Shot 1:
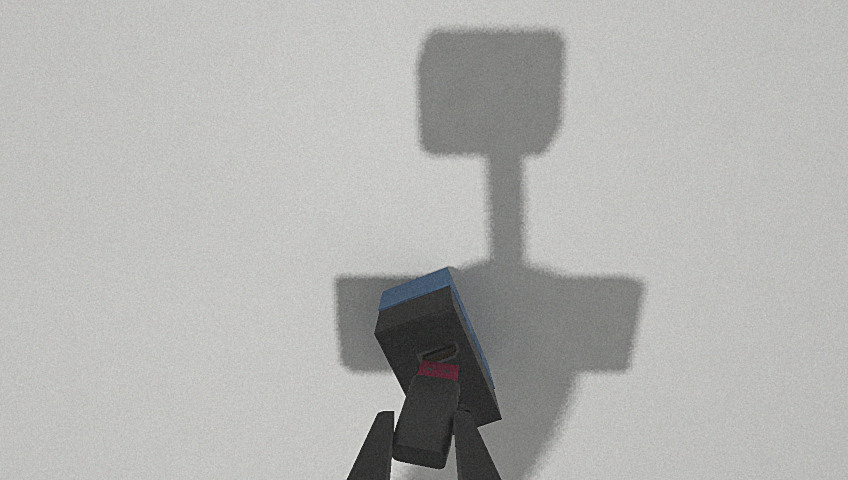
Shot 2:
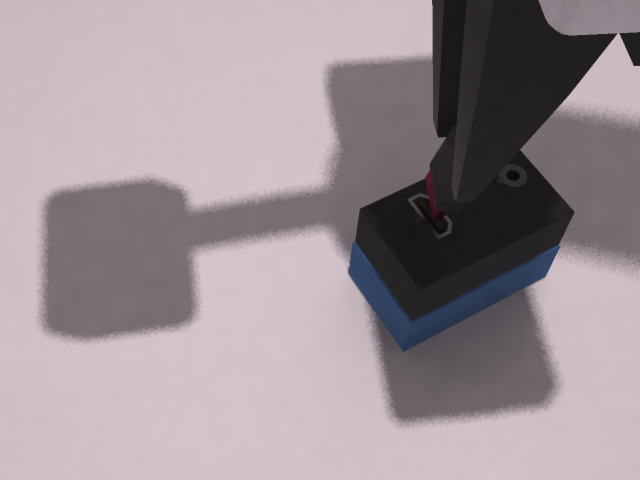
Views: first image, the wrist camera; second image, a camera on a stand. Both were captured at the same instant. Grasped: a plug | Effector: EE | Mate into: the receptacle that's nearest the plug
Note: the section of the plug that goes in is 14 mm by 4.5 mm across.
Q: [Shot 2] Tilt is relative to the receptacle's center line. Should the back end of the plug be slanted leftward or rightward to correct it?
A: It should be slanted leftward.

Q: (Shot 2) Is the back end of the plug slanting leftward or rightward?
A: It slants rightward.

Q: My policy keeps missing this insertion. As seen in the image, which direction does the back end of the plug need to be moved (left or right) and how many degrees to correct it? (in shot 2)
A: Left, 9.6 degrees

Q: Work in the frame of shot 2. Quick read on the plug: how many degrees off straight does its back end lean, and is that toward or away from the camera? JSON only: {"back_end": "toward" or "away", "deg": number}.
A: {"back_end": "toward", "deg": 9.4}

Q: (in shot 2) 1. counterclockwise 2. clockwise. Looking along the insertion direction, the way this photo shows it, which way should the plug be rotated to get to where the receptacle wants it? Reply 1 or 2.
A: 1

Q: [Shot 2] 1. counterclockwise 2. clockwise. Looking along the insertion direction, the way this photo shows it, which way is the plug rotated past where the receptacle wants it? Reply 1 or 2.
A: 2

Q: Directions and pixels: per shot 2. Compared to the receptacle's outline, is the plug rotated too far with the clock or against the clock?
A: with
